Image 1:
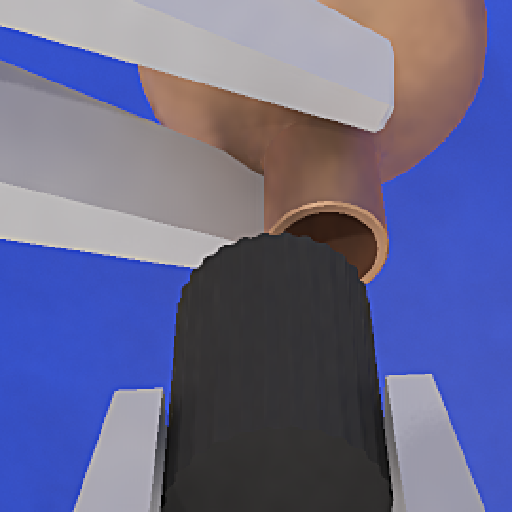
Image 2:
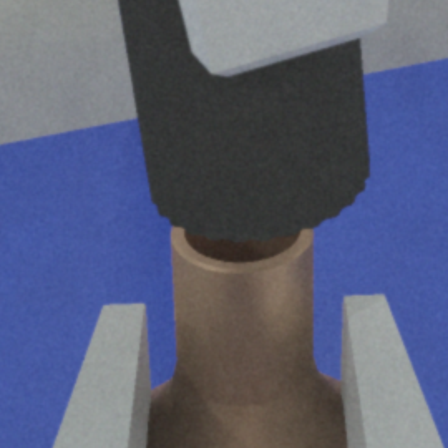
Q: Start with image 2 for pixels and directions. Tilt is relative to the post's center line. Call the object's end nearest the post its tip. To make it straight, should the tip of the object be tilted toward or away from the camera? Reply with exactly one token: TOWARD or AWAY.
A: TOWARD
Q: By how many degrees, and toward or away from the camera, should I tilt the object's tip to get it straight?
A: 2 degrees, toward the camera.
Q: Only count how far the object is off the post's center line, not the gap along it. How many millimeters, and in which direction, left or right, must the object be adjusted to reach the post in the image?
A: 2.1 mm, left
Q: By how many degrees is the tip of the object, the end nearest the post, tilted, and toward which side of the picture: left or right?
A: 5° to the right
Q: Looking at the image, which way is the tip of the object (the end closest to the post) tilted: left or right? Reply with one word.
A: right
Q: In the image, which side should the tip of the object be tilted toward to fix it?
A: Left
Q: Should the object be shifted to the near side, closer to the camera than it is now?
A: No
